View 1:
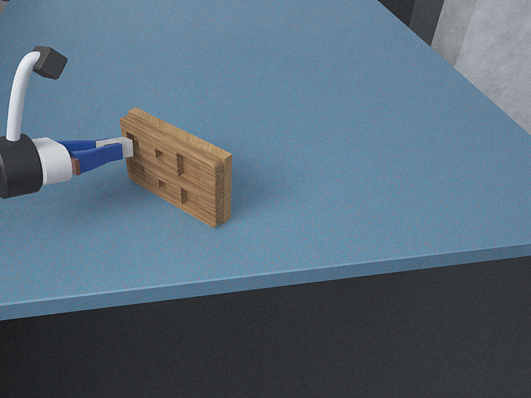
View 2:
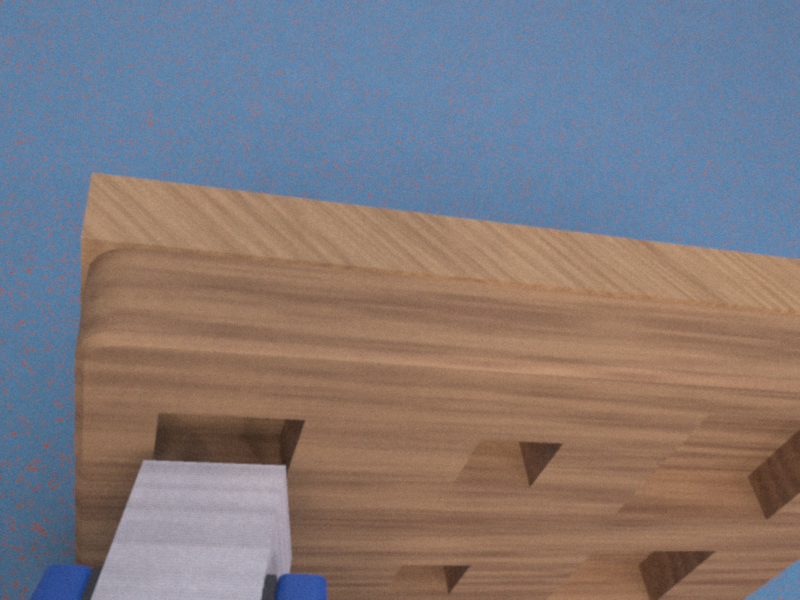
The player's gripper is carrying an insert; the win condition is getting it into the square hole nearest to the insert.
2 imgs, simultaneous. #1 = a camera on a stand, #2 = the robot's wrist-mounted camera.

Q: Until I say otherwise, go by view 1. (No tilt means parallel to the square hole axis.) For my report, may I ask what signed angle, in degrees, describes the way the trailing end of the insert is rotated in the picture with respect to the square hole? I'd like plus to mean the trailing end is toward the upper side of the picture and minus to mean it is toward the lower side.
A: +17°
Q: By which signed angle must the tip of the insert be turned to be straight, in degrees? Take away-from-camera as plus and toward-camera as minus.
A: +2°
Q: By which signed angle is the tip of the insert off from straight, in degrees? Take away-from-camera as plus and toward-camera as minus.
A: -2°
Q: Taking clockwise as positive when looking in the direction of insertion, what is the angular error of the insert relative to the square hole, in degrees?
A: -13°
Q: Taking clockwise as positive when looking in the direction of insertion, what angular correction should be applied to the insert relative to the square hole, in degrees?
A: 13°
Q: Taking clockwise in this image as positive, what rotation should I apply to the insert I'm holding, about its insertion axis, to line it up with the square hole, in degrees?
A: +13°
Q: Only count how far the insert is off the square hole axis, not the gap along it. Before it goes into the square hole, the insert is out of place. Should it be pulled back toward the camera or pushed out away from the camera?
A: Pulled back
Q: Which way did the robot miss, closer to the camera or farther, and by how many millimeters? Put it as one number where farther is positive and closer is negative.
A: +2.5 mm
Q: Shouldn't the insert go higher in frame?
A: Yes
